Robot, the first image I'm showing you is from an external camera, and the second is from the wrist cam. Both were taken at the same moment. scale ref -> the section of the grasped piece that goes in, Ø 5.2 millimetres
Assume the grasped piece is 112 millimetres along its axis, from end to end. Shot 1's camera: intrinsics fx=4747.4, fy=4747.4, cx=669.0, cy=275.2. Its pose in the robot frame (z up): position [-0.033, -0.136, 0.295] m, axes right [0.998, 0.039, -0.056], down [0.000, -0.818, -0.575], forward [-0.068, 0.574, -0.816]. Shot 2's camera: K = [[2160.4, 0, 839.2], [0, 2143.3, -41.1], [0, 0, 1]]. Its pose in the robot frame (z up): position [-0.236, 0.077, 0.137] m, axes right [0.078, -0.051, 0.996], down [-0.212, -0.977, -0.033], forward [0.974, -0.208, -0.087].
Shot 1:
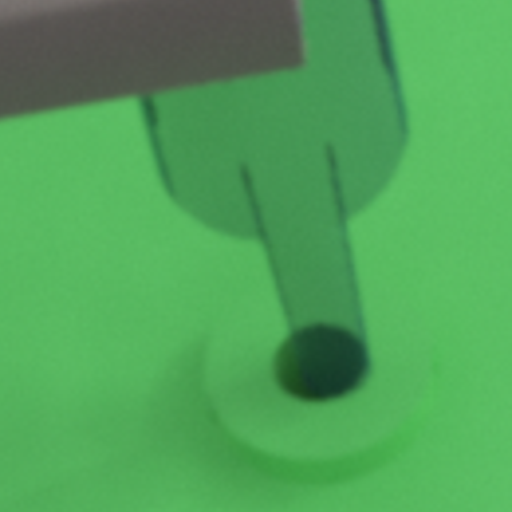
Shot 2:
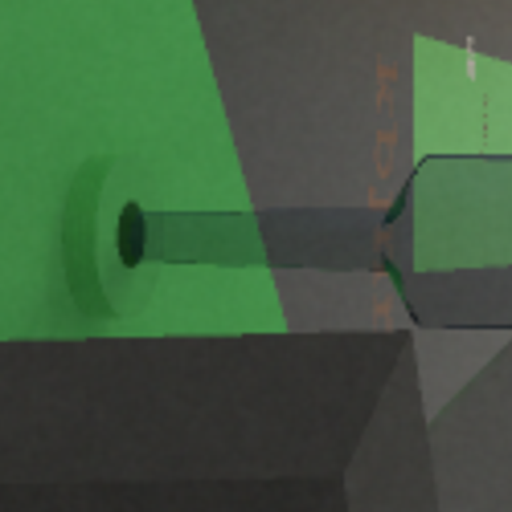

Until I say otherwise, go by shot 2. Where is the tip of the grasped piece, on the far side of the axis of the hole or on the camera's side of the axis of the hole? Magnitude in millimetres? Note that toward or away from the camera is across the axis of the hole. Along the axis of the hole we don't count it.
1 mm to the far side

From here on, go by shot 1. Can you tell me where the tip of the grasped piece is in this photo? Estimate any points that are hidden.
(337, 369)

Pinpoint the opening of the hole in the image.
(319, 362)

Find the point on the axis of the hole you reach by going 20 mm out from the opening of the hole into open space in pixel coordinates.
(277, 162)

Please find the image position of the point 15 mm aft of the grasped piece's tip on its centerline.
(303, 228)

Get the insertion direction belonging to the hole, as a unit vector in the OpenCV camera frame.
[0.06, 0.58, 0.82]

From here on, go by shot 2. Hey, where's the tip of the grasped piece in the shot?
(140, 237)

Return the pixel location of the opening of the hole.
(131, 234)

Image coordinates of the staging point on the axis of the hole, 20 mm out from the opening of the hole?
(368, 229)

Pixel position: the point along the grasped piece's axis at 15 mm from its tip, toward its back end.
(316, 239)

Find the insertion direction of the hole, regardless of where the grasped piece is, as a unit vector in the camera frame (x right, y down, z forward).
[-1.00, 0.03, 0.09]

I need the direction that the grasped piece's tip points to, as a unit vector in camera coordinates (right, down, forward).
[-1.00, 0.00, 0.09]

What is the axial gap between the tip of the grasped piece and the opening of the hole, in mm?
0

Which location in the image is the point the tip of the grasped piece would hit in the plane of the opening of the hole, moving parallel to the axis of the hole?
(137, 237)

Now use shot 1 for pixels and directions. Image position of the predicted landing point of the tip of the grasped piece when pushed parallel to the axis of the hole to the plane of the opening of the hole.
(337, 371)

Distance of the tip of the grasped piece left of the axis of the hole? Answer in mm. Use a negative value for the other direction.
-1
